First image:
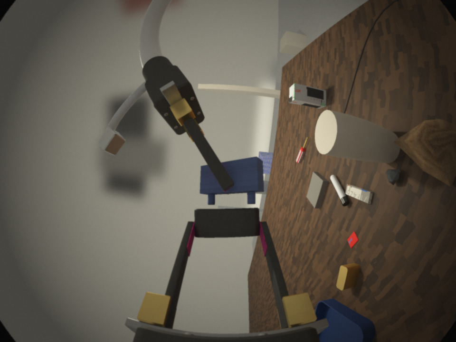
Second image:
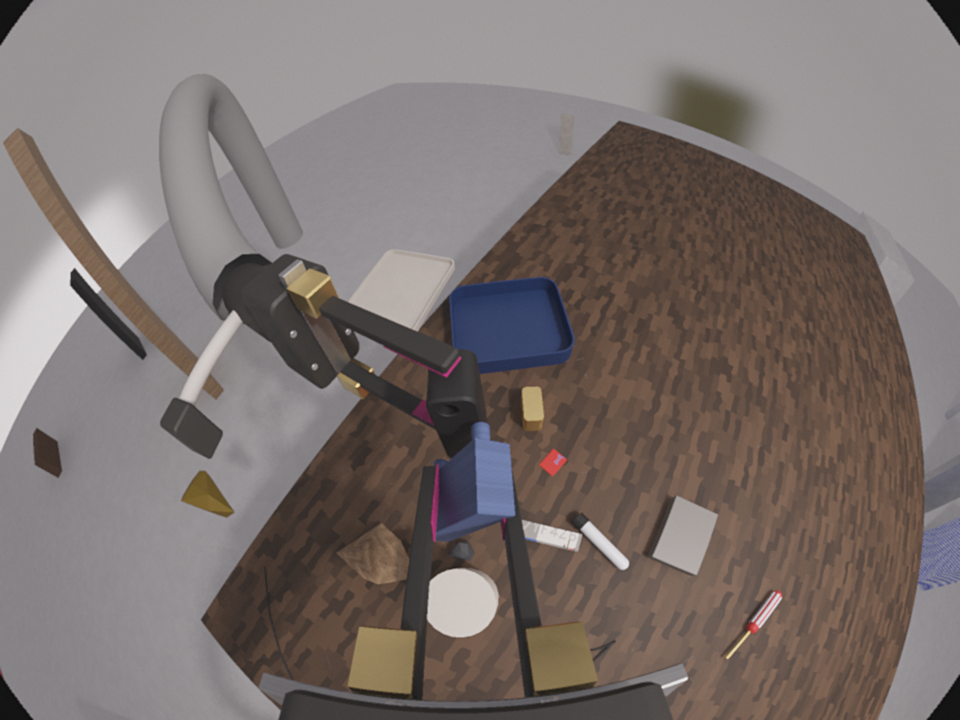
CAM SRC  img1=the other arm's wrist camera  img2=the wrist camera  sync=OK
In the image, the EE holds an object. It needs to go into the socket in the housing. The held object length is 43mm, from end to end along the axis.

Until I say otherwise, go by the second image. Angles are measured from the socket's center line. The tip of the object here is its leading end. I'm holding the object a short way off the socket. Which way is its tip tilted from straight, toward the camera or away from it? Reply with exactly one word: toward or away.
toward

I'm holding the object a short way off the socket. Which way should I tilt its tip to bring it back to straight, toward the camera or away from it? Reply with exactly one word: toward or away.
away

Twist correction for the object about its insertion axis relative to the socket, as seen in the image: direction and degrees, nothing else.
counterclockwise 33°

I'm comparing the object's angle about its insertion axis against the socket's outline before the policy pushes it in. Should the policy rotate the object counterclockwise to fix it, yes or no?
Yes.

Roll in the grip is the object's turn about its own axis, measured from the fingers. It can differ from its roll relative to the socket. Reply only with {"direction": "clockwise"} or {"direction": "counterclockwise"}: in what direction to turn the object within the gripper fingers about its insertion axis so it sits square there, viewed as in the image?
{"direction": "counterclockwise"}

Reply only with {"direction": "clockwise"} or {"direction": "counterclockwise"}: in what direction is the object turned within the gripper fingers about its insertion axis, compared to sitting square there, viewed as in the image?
{"direction": "clockwise"}

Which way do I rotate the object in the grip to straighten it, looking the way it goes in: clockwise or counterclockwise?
counterclockwise

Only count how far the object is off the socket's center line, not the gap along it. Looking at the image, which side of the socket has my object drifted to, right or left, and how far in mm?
Right, 1.0 mm

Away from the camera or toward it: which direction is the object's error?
Away from the camera.
